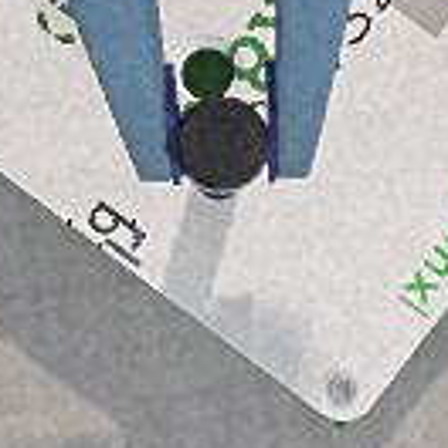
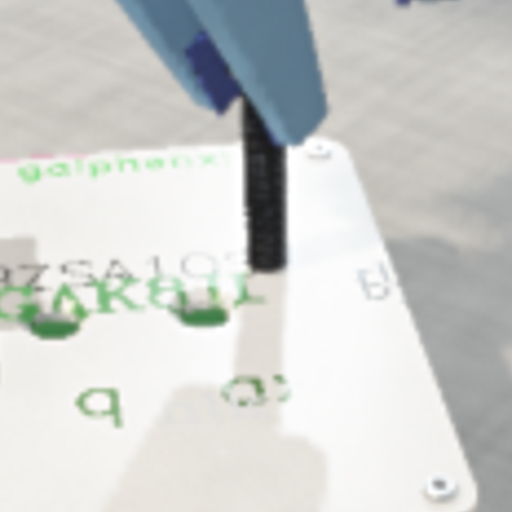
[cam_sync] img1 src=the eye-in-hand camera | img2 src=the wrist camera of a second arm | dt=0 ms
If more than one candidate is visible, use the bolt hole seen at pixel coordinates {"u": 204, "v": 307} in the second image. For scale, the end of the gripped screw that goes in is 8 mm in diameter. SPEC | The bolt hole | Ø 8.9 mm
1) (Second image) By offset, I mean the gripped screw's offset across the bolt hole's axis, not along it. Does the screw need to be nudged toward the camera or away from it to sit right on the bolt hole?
Toward it

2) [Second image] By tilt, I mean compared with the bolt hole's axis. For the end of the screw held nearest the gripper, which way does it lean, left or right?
left

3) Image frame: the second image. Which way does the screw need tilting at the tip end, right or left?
Left

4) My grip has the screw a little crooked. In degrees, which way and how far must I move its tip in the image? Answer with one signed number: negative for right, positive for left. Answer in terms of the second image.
2°

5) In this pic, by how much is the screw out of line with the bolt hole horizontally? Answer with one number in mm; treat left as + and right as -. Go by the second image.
-10.7 mm

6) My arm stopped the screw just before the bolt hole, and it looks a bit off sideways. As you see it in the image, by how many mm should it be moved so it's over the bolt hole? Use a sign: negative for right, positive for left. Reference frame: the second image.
+10.7 mm
